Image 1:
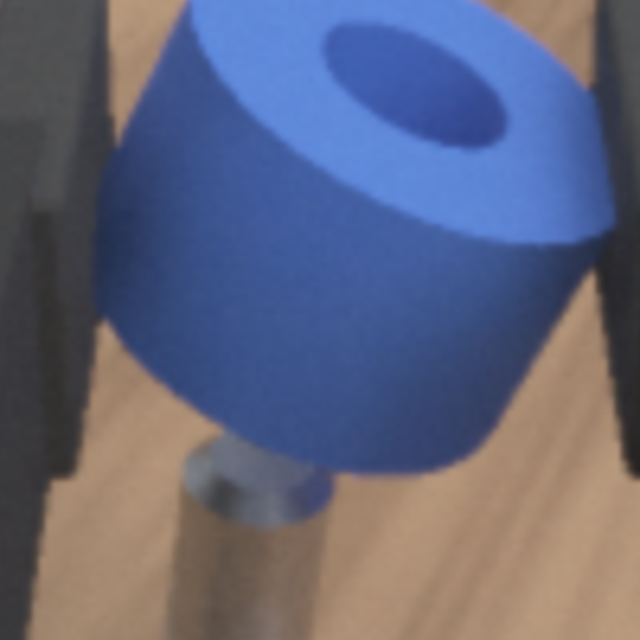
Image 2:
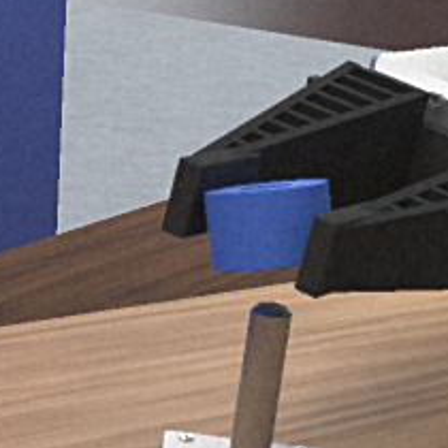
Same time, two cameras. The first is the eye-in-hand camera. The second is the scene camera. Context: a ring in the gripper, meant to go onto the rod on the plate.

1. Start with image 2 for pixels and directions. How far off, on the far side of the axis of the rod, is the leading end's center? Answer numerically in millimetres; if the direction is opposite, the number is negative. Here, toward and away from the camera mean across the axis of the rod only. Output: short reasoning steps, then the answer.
Image 2: leading end at [274, 263], rod at [272, 305]
Image 1: leading end at [292, 313], rod at [262, 456]
Let g be the gap along the axis, d the offset away from image 2's camera, and s the offset to the right in image 2
s ≈ -1.0 mm
In image 2 it looks 9.8 mm out along the axis: 0.96 g + 0.27 d = 9.8
In image 1 it looks 8.7 mm out along the axis: 0.79 g - 0.52 d - 0.32 s = 8.7
Solving: g = 10.3 mm, d = -0.4 mm
=> -0.4
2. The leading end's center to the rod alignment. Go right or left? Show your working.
Leading end at [274, 263], rod at [272, 305]
Gap along the axis ≈ 10.3 mm
Pushed straight on, it lands at [267, 305]
Its miss has a component of 4.4 px left
Scale that way ≈ 4.35 px/mm
Offset = 4.4 / 4.35 = 1.0 mm
=> right
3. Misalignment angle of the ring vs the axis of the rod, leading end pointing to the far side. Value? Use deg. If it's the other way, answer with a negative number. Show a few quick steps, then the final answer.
Leading end at [274, 263]
10 mm back along its center line: [269, 220]
If it were straight, that would be at [280, 221]
The difference has a component of 1.5 px to the far side
At about 1.0 px/mm, that's 1.5 / 1.0 = 1.5 mm
Its back end leans asin(1.5 / 10) = 9° that way, so its leading end points to the near side
=> -9
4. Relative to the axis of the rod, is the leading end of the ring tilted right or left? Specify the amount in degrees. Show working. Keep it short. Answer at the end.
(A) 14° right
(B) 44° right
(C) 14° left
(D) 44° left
Leading end at [274, 263]
10 mm back along its center line: [269, 220]
If it were straight, that would be at [280, 221]
The difference has a component of 11.1 px left
At about 4.39 px/mm, that's 11.1 / 4.39 = 2.5 mm
Its back end leans asin(2.5 / 10) = 14° that way, so its leading end points right
=> A
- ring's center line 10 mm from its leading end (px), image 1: [360, 186]
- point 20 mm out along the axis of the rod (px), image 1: [299, 185]
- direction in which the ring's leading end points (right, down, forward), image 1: [-0.41, 0.81, 0.41]
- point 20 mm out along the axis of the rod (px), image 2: [284, 223]
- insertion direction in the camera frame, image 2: [-0.18, 0.96, 0.23]
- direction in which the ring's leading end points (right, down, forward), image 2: [0.09, 0.99, 0.12]
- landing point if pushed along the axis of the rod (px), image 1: [273, 449]
